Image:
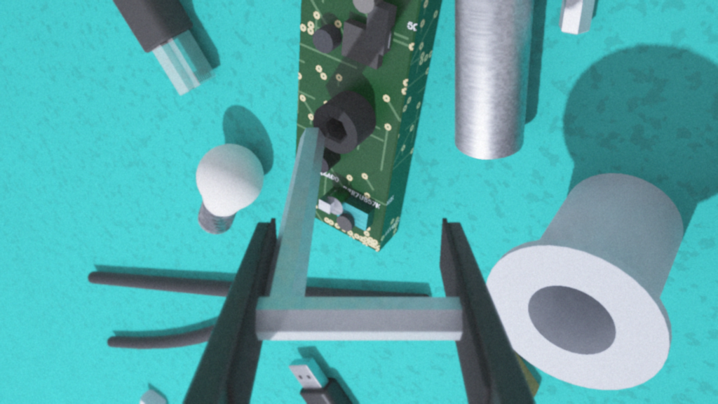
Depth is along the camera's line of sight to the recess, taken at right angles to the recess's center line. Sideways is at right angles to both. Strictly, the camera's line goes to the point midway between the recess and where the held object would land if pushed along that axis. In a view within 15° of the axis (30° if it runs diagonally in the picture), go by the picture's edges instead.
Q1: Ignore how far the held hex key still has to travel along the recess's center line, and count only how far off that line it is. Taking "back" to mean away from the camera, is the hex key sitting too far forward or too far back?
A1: too far back

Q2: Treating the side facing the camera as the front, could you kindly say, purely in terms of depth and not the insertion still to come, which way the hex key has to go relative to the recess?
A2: Toward the front

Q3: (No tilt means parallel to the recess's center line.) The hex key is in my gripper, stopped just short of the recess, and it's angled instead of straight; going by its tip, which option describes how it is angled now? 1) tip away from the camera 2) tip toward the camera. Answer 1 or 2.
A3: 1

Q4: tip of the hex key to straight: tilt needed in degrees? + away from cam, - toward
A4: -33°

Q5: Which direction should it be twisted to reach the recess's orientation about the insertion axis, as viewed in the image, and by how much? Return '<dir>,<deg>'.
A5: clockwise,10

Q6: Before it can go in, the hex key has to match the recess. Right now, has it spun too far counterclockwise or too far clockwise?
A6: counterclockwise

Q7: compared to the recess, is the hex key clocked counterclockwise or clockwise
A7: counterclockwise
